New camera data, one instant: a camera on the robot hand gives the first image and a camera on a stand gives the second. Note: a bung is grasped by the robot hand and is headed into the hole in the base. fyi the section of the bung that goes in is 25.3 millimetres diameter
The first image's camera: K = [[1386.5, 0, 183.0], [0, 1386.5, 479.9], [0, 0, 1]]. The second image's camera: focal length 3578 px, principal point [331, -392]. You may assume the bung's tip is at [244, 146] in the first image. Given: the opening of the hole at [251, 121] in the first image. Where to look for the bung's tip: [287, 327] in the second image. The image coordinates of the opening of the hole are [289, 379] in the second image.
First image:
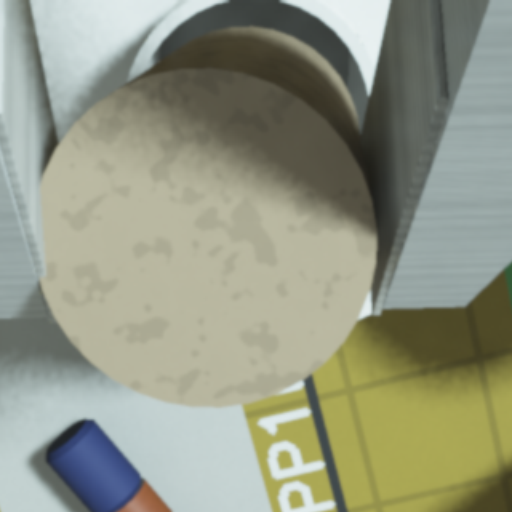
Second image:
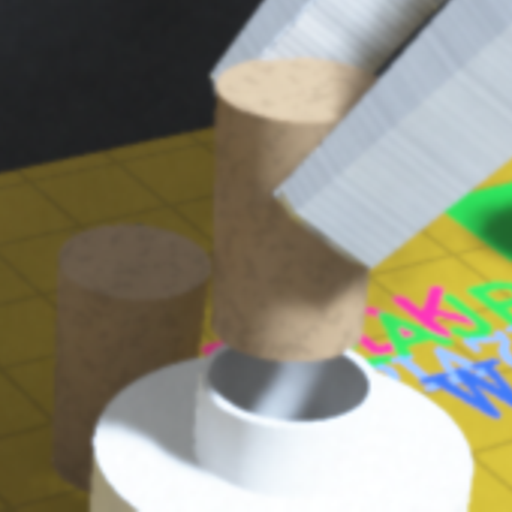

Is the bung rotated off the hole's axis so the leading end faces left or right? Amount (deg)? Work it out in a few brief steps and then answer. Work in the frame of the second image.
Leading end at [287, 327]
30 mm back along its center line: [299, 149]
If it were straight, that would be at [303, 155]
The difference has a component of 5.0 px left
At about 6.46 px/mm, that's 5.0 / 6.46 = 0.8 mm
Its back end leans asin(0.8 / 30) = 2° that way, so its leading end points right
Answer: right, 2 degrees
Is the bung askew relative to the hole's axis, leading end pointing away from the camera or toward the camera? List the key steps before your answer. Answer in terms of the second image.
If it were straight, the bung would be seen about 61° from end-on
It's seen about 64° from end-on
Its back end leans 64 - 61 = 3° away from the camera, so its leading end points toward the camera
Answer: toward
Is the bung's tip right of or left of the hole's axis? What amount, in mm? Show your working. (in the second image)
Leading end at [287, 327], hole at [289, 379]
Gap along the axis ≈ 9.0 mm
Pushed straight in, it lands at [282, 378]
Its miss has a component of 7.5 px left
Scale that way ≈ 6.33 px/mm
Offset = 7.5 / 6.33 = 1.2 mm
Answer: left, 1.2 mm
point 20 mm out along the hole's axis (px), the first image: [250, 158]
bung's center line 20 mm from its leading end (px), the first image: [226, 189]
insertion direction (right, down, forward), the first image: [0.05, -0.41, 0.91]
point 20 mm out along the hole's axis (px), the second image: [300, 266]
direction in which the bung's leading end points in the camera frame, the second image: [-0.06, 0.97, 0.24]
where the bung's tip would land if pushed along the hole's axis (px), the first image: [245, 131]
